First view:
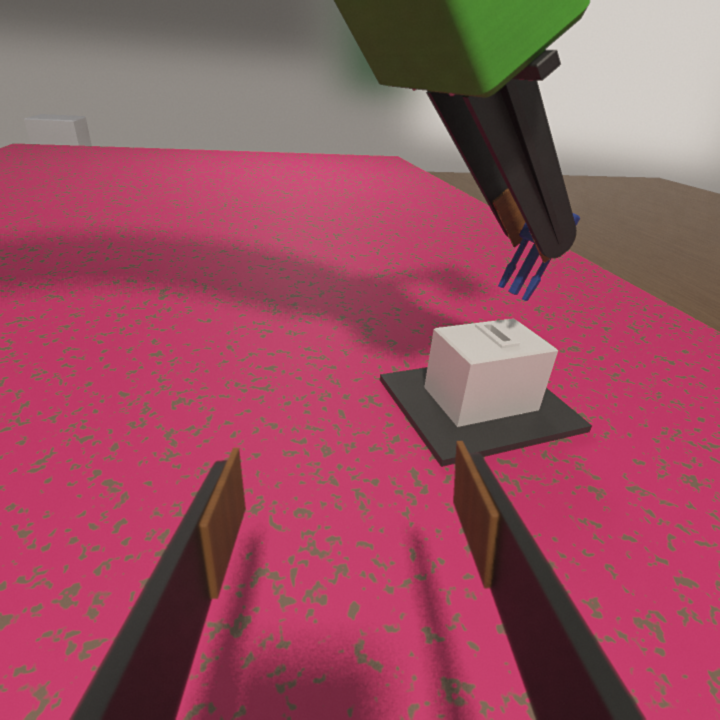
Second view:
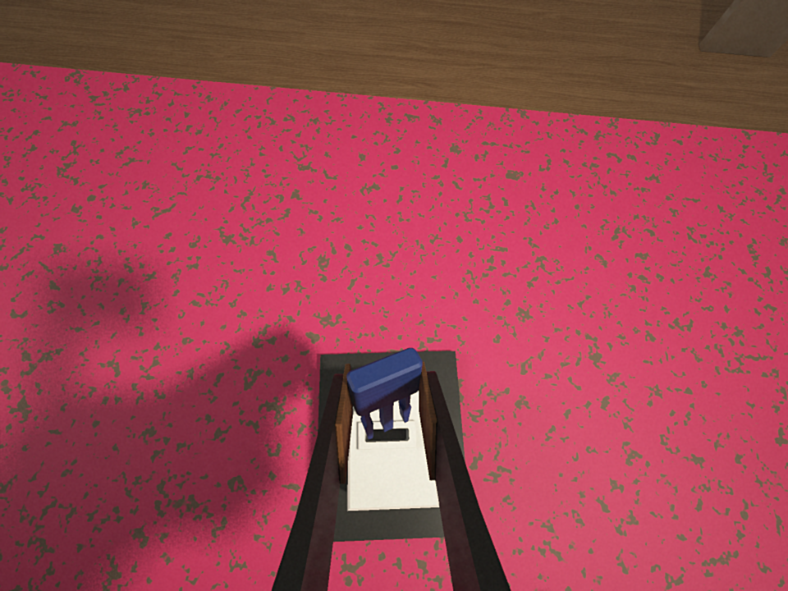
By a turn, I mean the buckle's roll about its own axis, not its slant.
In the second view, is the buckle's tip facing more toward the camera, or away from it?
Away
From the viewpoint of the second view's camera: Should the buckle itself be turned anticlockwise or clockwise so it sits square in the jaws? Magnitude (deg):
Clockwise, 23 degrees
